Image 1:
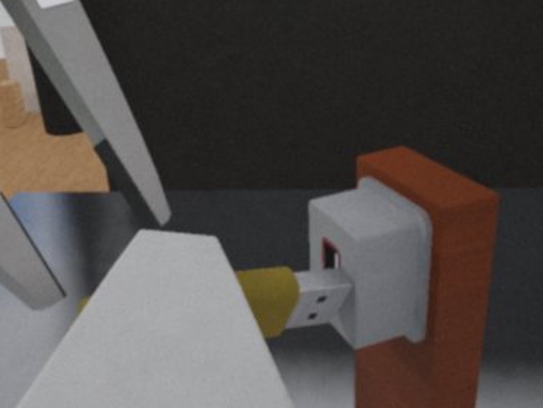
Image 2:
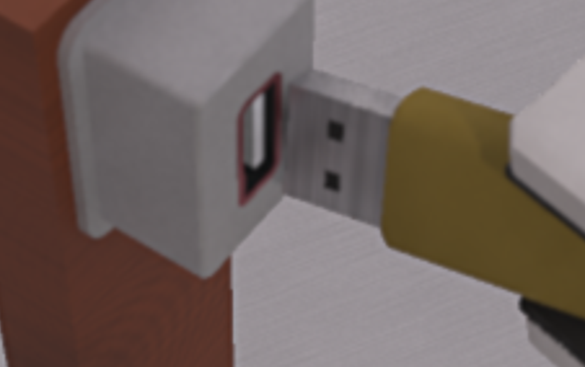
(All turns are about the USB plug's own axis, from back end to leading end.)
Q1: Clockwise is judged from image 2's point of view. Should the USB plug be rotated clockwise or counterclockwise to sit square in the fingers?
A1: counterclockwise
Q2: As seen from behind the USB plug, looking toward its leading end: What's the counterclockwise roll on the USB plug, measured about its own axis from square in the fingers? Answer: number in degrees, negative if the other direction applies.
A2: -21
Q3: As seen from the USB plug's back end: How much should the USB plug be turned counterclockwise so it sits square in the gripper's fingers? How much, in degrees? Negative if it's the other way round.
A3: 21
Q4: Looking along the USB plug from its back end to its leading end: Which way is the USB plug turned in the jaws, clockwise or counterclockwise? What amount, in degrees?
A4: clockwise, 21°
